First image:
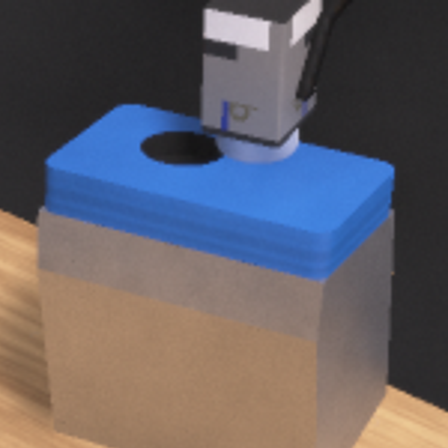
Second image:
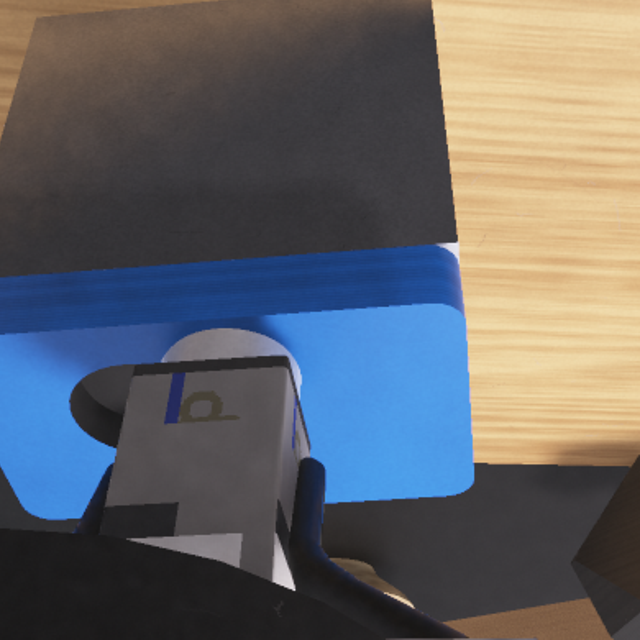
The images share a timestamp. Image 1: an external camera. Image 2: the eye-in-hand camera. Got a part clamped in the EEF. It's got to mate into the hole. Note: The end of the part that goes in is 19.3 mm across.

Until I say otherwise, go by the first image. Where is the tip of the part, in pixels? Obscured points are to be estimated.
(256, 144)

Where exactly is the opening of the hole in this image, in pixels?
(182, 148)

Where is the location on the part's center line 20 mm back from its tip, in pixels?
(260, 64)

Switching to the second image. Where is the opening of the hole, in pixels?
(140, 410)

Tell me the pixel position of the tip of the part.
(231, 370)

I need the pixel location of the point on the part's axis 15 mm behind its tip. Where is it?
(219, 469)

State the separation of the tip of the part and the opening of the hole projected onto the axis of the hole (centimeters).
0.10

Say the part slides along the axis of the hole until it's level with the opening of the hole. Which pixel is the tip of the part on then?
(232, 364)

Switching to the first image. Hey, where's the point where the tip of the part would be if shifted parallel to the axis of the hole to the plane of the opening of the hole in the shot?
(256, 149)

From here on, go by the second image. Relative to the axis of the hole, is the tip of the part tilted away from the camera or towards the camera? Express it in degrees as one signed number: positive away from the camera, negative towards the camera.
-4.3

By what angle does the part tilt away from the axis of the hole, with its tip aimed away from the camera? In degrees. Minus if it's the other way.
-4.3

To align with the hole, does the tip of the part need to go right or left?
Left

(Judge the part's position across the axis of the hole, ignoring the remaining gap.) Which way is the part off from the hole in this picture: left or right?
right

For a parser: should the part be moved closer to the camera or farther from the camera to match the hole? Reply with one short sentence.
It should be moved farther from the camera.

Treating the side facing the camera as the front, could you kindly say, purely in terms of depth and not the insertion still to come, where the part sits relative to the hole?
In front of it

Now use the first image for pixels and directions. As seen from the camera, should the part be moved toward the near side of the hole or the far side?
near
